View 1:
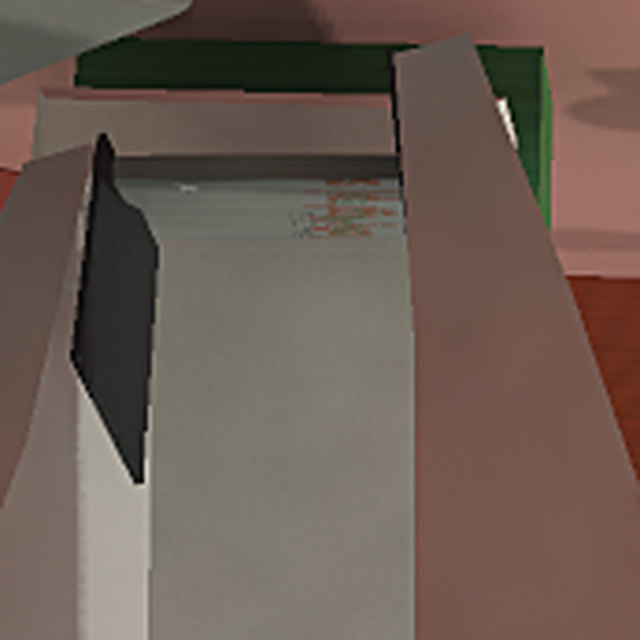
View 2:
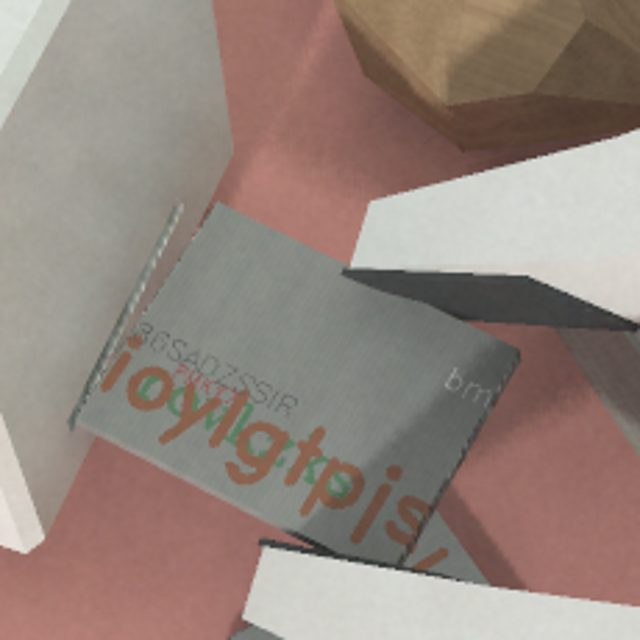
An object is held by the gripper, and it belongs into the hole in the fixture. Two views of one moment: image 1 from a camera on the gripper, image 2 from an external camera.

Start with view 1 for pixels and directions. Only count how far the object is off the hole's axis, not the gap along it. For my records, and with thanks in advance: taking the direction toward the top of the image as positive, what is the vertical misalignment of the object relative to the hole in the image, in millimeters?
-4 mm
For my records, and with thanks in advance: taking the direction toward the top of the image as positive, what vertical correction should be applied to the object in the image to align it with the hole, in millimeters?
+4 mm
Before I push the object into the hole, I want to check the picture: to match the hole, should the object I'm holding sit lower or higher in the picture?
higher
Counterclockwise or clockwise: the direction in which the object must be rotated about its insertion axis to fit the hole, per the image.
clockwise
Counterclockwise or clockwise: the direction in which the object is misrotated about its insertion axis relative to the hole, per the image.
counterclockwise
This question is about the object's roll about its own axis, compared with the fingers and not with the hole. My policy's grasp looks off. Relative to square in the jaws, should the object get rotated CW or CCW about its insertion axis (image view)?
CCW
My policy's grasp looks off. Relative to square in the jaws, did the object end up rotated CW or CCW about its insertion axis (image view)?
CW
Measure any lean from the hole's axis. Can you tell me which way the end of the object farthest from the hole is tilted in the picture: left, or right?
Right
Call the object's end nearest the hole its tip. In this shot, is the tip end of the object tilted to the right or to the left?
It's tilted to the left.
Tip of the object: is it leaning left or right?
Left.
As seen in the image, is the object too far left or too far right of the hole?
Too far right
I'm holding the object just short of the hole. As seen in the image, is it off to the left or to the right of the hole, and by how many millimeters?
To the right, 1 mm
